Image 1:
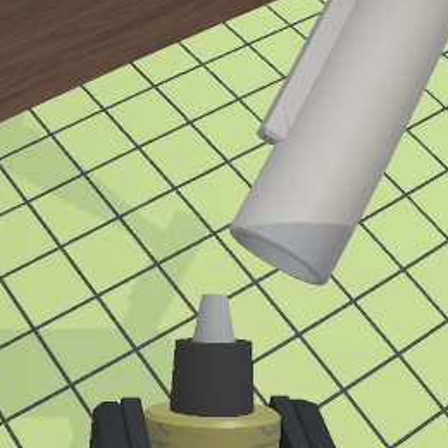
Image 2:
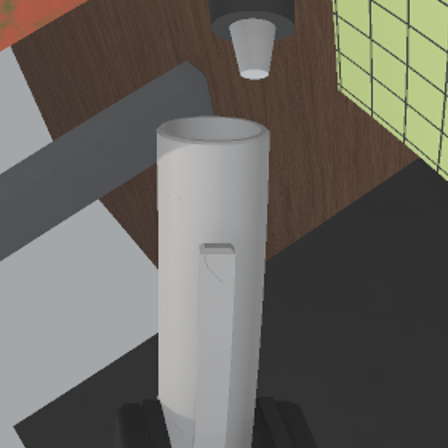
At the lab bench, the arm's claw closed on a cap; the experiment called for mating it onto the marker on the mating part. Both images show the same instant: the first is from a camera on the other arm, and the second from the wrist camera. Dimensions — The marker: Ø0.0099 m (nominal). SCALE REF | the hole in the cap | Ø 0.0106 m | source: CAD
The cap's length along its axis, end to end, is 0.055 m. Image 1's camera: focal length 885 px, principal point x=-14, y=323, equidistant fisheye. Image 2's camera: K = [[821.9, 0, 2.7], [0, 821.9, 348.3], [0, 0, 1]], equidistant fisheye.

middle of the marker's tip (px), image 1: x=214, y=294
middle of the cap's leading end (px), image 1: x=276, y=258
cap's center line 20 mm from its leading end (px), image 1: x=355, y=108
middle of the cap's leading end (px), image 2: x=213, y=128
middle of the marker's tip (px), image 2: x=254, y=74
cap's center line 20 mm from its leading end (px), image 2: x=210, y=293
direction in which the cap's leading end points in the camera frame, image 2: [-0.08, -0.88, -0.48]
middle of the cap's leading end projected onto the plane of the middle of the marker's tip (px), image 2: x=212, y=91
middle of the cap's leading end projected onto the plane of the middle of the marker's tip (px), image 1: x=275, y=296

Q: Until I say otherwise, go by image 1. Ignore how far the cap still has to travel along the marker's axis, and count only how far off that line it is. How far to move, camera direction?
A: 2 mm away from the camera.

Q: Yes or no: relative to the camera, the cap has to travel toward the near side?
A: No

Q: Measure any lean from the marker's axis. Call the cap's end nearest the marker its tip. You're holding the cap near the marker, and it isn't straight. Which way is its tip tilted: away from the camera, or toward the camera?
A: toward

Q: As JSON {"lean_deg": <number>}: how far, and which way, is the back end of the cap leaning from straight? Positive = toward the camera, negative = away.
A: {"lean_deg": -10.2}

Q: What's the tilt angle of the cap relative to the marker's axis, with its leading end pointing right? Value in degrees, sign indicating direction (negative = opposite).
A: -28.5

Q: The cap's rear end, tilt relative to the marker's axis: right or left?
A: right

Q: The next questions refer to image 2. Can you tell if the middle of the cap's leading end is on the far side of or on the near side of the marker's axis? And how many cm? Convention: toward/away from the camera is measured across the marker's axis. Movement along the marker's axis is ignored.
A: 0.6 cm to the far side
